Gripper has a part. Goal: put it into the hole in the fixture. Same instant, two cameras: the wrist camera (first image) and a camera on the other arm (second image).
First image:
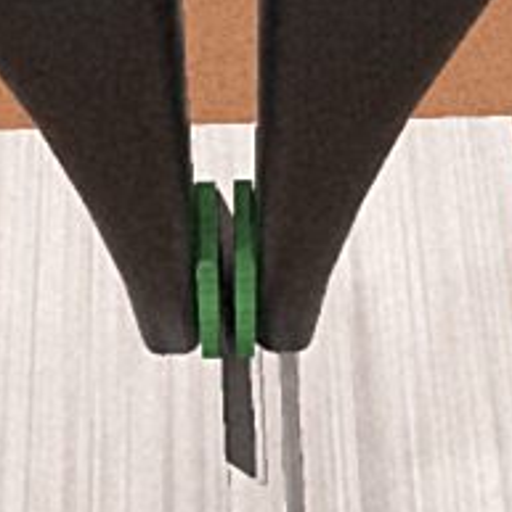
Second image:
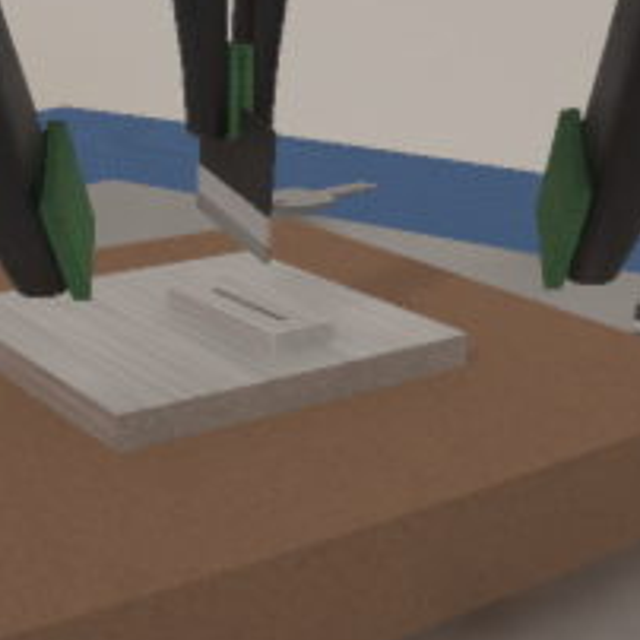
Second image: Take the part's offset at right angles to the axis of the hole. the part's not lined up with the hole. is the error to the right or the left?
to the left

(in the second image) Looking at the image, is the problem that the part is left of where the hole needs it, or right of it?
It's left of it.

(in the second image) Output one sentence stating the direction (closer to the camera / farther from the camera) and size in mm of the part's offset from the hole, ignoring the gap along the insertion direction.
The part is 2.2 mm closer to the camera.

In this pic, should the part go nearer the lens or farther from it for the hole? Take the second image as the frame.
Farther

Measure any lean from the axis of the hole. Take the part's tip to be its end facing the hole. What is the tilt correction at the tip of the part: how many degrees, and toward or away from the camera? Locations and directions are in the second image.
17° toward the camera

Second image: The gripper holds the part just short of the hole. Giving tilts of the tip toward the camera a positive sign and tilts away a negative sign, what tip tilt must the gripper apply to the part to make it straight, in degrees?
+17°

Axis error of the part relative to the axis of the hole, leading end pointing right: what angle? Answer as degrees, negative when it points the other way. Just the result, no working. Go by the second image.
-2

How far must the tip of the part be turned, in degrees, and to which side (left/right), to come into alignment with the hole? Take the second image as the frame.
2 degrees, right

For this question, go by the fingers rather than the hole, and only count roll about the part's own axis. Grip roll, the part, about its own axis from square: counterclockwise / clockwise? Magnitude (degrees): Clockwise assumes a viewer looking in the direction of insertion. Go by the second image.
Counterclockwise, 1°
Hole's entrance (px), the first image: (291, 423)
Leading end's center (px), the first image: (259, 372)
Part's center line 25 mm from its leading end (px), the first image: (227, 328)
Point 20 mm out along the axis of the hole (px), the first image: (297, 348)
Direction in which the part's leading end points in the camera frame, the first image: [0.15, 0.18, 0.97]
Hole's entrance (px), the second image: (247, 302)
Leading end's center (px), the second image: (231, 234)
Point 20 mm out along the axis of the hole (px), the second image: (248, 204)
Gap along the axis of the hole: 14.5 mm
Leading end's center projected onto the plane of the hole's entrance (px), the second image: (231, 306)
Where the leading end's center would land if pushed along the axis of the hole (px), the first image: (257, 424)
